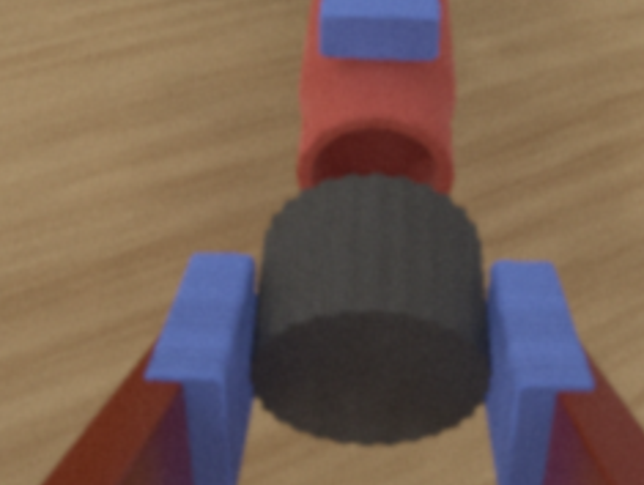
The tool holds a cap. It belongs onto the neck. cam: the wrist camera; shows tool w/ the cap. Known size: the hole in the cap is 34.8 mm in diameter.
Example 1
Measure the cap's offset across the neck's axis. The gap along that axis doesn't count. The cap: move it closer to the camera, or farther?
Farther

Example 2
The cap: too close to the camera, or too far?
Too close

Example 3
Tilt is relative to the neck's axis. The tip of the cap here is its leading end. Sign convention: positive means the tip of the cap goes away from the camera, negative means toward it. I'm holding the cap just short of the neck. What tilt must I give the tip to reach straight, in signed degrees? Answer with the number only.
3

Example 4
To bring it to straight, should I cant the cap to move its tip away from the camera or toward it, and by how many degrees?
Tip away from the camera, 3°
